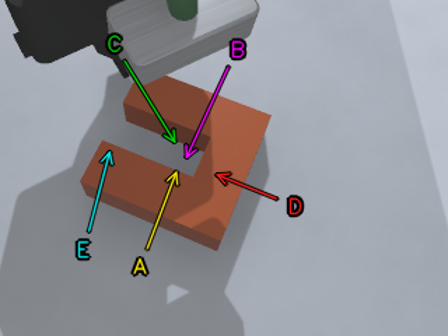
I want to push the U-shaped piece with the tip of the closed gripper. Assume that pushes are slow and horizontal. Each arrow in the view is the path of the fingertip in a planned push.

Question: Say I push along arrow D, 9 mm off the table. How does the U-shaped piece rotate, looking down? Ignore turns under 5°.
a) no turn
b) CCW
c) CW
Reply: a
